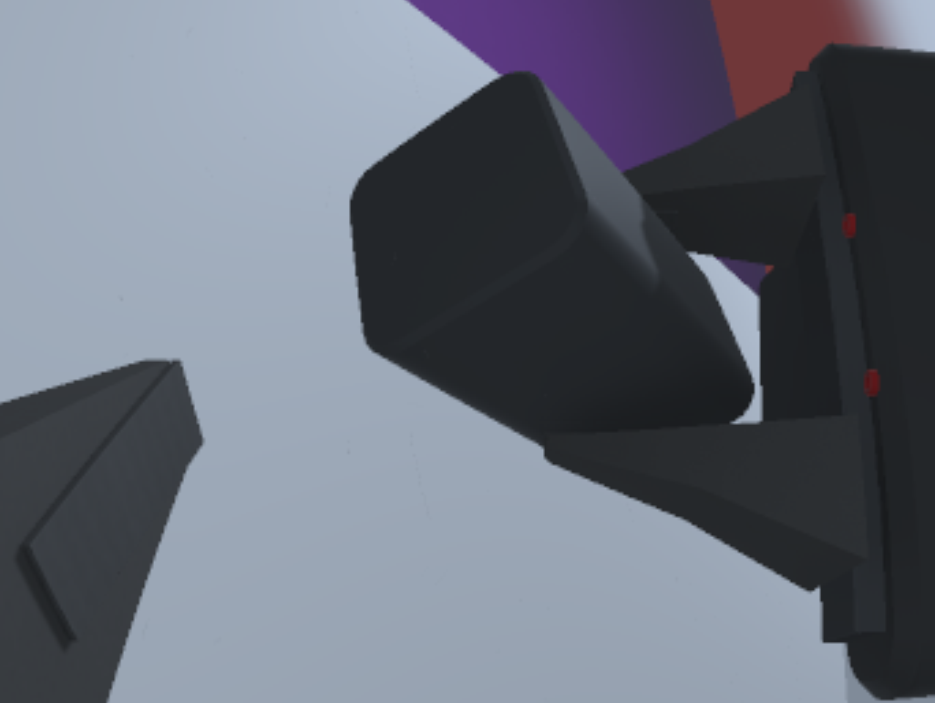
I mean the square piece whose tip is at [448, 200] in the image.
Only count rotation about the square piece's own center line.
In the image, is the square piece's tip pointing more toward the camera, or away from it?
Toward
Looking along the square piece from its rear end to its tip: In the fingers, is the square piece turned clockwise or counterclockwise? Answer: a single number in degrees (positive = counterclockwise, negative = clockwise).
-19
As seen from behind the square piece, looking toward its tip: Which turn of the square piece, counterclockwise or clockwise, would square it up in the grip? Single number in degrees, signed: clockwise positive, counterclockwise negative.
-19
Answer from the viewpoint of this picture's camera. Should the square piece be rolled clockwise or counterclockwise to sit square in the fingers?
Clockwise
